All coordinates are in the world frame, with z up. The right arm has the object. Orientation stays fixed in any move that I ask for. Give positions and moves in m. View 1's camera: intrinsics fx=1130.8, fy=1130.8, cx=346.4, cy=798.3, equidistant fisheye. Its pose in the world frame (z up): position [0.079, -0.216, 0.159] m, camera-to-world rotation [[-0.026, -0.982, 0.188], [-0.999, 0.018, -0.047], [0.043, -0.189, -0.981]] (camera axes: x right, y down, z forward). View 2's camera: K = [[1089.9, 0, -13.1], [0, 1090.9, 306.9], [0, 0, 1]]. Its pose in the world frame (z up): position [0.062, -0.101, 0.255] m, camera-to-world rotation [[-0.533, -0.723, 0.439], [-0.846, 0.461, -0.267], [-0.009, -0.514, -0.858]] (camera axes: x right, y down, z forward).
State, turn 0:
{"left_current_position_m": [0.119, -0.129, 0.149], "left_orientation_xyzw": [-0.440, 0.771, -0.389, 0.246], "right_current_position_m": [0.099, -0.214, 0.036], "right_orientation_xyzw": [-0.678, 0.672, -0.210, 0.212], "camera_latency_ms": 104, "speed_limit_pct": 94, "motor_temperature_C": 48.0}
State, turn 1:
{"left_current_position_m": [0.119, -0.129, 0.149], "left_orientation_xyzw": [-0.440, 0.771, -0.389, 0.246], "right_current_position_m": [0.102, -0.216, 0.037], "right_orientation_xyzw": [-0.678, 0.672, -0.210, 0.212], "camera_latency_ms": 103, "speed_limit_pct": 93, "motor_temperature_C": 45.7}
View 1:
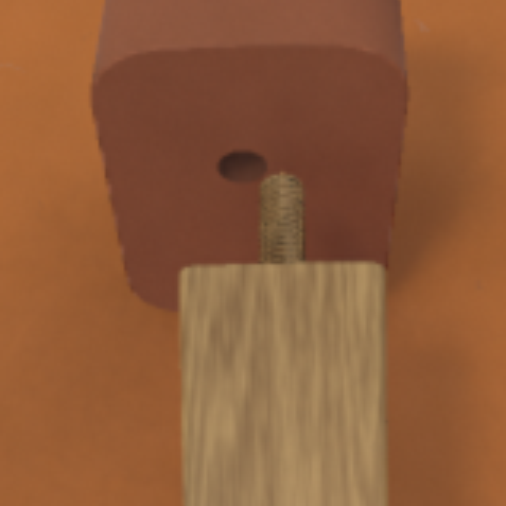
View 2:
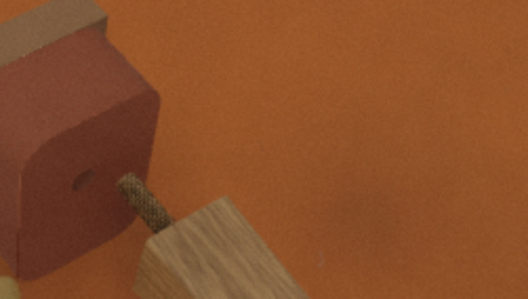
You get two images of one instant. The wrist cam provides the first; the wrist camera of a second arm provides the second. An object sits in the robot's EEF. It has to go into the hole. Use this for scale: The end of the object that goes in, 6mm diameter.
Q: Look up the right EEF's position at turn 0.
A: [0.099, -0.214, 0.036]
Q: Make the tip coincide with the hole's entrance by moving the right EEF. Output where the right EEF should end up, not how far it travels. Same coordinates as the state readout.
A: [0.111, -0.210, 0.031]
